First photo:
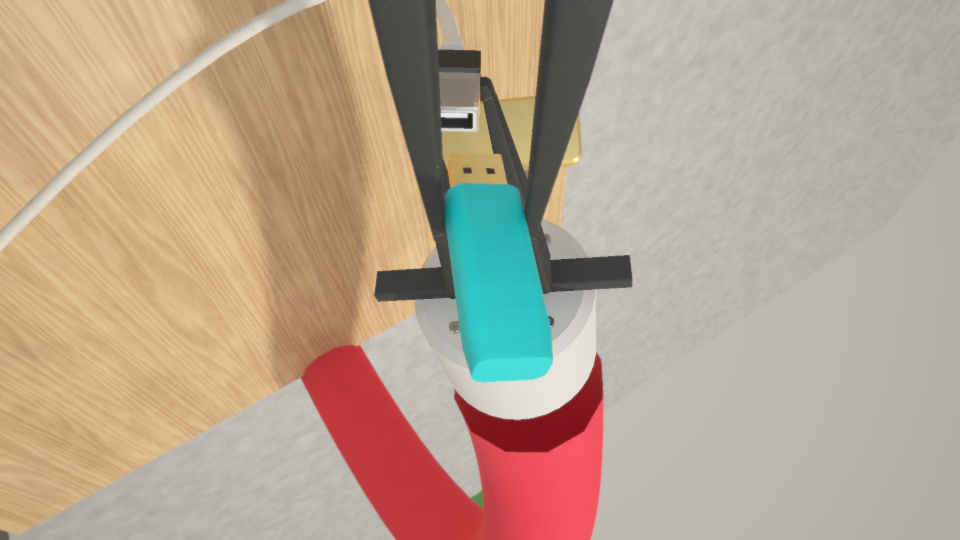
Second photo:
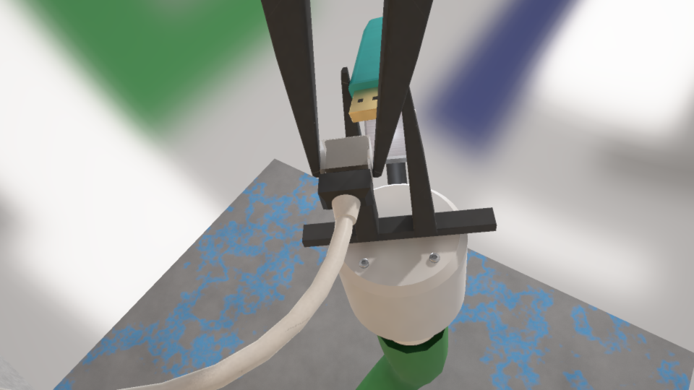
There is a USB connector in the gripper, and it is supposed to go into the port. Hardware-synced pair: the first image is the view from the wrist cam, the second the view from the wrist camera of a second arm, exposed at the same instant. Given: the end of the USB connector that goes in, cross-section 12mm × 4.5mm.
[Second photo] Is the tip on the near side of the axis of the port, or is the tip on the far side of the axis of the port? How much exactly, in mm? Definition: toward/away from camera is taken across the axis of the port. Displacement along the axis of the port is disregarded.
1.7 mm to the near side
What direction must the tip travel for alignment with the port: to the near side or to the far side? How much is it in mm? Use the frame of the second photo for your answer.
1.7 mm to the far side
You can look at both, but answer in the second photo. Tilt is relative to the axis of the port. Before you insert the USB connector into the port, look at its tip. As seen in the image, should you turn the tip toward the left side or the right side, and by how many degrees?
The right side, 9.0 degrees
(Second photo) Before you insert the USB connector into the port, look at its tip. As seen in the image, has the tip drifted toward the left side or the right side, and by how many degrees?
The left side, 9.0 degrees
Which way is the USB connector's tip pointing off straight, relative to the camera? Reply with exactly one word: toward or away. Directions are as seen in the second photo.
away
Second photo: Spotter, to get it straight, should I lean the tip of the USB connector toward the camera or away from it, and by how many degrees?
Toward the camera, 1.6°
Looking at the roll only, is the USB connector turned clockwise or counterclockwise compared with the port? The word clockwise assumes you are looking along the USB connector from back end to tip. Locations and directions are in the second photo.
clockwise
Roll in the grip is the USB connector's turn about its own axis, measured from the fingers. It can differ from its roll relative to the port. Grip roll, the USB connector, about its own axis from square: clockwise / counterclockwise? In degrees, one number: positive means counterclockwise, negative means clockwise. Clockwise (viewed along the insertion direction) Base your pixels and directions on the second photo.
-9.8
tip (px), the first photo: [473, 159]
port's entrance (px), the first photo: [447, 120]
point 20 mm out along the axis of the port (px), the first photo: [442, 181]
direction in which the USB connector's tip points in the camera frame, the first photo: [-0.14, -0.81, 0.57]
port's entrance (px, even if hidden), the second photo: [347, 145]
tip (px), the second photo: [367, 115]
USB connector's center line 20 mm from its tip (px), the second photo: [375, 78]
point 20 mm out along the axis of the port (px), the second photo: [347, 105]
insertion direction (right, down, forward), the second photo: [-0.01, 0.77, -0.64]
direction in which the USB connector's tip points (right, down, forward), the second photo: [-0.17, 0.78, -0.61]
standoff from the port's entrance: 12.3 mm
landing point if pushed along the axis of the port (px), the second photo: [368, 141]
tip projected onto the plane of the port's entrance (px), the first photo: [475, 123]
